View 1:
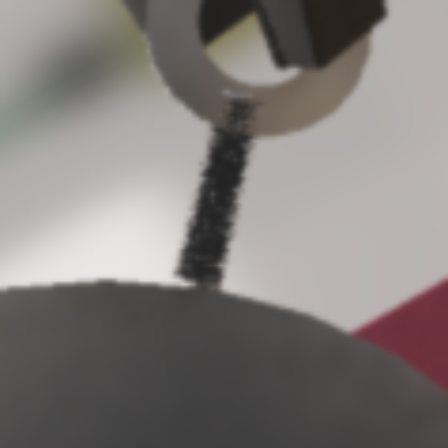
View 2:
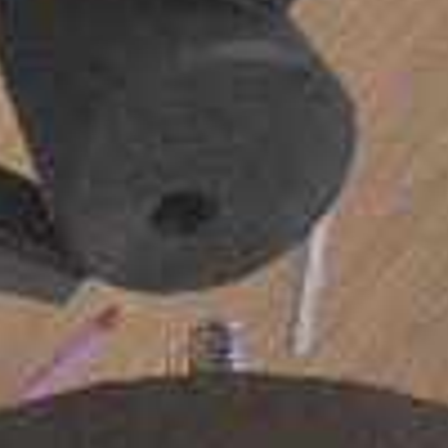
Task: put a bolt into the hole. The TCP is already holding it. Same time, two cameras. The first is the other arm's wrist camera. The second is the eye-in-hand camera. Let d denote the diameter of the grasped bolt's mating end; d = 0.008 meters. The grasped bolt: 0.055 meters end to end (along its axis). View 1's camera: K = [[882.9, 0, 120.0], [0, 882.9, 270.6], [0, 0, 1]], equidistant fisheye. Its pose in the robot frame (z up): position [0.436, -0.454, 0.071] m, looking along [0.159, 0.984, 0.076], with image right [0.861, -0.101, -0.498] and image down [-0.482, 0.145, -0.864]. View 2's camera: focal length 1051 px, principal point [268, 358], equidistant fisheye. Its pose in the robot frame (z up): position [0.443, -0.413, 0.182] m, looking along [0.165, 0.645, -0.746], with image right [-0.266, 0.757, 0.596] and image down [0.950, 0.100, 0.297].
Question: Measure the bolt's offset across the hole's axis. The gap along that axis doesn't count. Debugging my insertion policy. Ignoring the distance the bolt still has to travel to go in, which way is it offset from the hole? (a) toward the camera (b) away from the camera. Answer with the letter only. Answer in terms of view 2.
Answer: b
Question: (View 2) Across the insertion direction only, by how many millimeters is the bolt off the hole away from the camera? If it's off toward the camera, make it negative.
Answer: +7 mm
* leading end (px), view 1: [196, 282]
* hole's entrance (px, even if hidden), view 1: [154, 387]
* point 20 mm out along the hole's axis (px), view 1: [153, 244]
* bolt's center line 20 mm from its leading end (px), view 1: [229, 147]
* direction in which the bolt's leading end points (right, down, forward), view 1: [-0.23, 0.96, 0.13]
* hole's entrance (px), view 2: [183, 219]
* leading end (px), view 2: [216, 336]
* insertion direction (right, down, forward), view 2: [-0.37, -0.73, 0.57]
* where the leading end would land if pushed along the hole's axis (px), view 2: [179, 259]
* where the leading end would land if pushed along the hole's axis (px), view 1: [197, 387]
